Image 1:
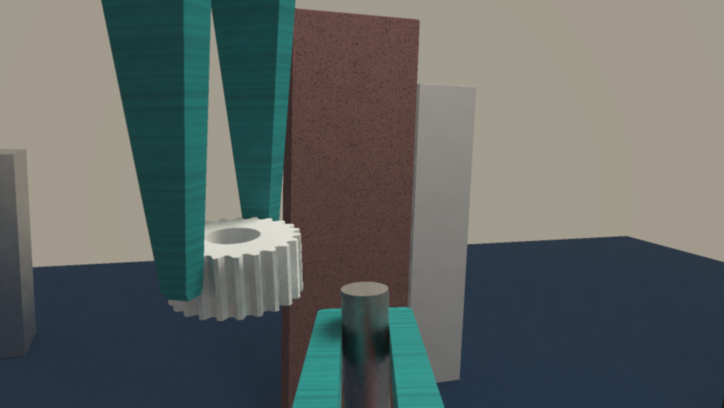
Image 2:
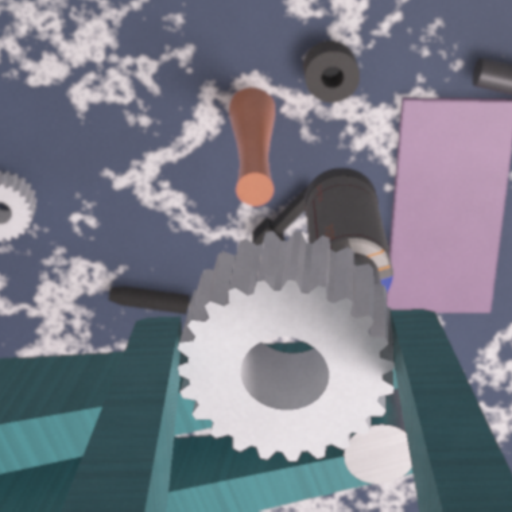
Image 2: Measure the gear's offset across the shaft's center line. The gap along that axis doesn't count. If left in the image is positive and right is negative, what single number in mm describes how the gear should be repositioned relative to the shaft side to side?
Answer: -11.5 mm
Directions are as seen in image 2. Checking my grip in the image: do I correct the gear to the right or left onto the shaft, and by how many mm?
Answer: Right, 11.5 mm
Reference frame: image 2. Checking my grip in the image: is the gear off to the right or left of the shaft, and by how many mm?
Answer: Left, 11.5 mm
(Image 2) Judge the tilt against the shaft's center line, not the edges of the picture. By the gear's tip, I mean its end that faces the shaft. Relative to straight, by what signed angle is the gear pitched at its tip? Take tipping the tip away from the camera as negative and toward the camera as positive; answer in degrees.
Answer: +2°
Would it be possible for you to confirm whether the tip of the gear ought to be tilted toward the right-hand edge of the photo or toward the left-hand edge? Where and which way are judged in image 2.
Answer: It ought to be tilted toward the left-hand edge.
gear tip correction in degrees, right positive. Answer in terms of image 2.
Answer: -5
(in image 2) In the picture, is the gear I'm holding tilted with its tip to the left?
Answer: No
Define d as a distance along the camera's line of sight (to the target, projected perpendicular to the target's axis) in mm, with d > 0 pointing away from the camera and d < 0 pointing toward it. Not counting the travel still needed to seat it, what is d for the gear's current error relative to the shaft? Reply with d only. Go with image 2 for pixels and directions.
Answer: -27.7
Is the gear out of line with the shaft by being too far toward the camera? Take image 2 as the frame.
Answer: Yes
